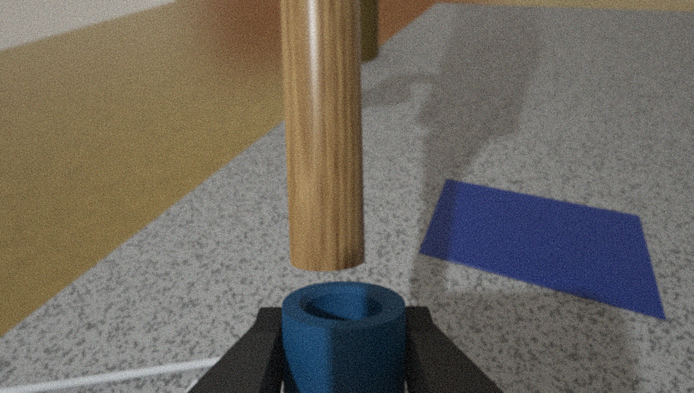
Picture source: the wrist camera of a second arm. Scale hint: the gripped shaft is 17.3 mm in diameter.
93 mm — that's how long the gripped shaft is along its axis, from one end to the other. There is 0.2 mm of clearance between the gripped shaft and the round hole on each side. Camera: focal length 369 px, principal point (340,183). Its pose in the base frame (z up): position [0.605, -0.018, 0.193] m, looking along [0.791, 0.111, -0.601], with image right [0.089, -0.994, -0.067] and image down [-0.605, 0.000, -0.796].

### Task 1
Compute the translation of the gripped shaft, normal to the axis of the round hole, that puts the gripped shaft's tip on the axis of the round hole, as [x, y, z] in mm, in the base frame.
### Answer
[-0.6, -3.7, 0.4]
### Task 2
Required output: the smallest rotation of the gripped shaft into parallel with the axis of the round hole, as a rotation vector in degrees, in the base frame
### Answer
[1, 1, -1]
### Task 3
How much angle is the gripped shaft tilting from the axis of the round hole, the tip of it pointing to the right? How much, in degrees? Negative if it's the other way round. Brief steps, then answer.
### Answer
Tip at (327,259)
50 mm back along its center line: (321,38)
If it were straight, that would be at (325,38)
The difference has a component of 4.0 px to the left
At about 4.51 px/mm, that's 4.0 / 4.51 = 0.9 mm
Its tail end leans asin(0.9 / 50) = 1° that way, so its tip points to the right
=> 1
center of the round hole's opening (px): (343,301)
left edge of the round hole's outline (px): (305,301)
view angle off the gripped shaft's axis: 74 degrees
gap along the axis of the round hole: 9.4 mm
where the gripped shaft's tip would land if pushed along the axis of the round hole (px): (328,299)
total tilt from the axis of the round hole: 1 degree
